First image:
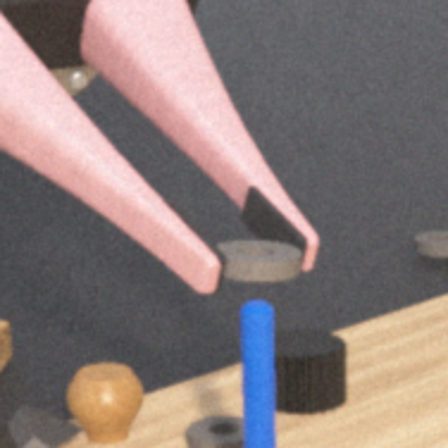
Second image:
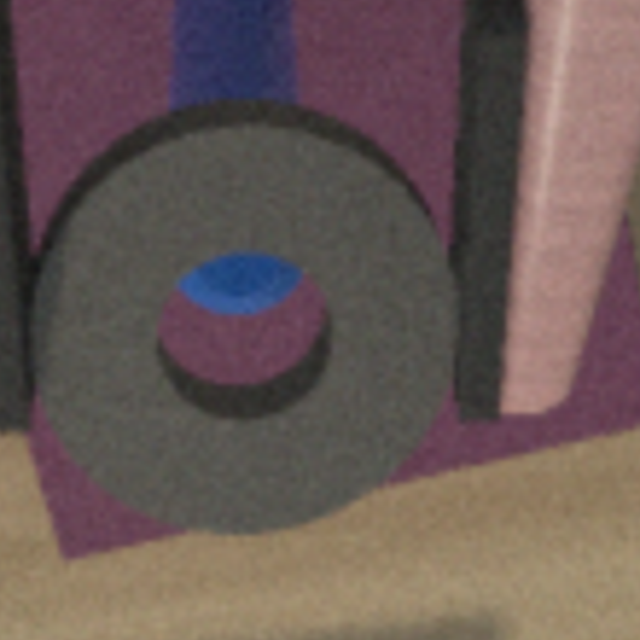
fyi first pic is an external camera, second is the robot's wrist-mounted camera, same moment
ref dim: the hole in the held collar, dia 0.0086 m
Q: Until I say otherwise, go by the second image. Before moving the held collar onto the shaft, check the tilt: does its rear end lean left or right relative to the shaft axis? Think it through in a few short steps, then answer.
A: Leading end at x=238, y=303
10 mm back along its center line: x=252, y=380
If it were straight, that would be at x=240, y=379
The difference has a component of 12.8 px right
At about 21.33 px/mm, that's 12.8 / 21.33 = 0.6 mm
Its rear end leans asin(0.6 / 10) = 3° that way, so its leading end points left
=> right
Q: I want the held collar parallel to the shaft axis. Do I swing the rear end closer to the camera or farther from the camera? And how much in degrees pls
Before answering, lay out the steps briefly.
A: If it were straight, the held collar would be seen about 20° from end-on
It's seen about 21° from end-on
Its rear end leans 21 - 20 = 1° farther from the camera, so its leading end points closer to the camera
=> 1° closer
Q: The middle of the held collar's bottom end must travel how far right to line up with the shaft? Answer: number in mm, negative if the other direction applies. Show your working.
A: Leading end at x=238, y=303, shaft at x=237, y=255
Gap along the axis ≈ 7.7 mm
Pushed straight on, it lands at x=237, y=251
Its miss has a component of 0.3 px right
Scale that way ≈ 19.34 px/mm
Offset = 0.3 / 19.34 = 0.0 mm
=> 0.0
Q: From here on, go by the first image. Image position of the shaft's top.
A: x=256, y=303
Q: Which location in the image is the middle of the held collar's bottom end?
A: x=255, y=270
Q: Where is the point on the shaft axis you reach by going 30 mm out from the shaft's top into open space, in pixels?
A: x=253, y=175
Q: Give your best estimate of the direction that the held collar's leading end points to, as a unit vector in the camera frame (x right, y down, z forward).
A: [-0.03, 0.93, 0.36]
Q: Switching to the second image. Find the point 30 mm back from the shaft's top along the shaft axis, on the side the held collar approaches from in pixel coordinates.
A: x=241, y=491
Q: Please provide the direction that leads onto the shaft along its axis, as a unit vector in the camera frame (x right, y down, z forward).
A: [0.02, -0.54, 0.84]
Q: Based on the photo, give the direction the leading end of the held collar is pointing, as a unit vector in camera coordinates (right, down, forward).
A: [-0.04, -0.54, 0.84]
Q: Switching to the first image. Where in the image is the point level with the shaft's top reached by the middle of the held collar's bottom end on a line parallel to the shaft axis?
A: x=256, y=302
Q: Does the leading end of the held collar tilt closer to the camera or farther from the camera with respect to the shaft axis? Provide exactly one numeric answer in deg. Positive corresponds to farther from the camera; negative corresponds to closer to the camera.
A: -2
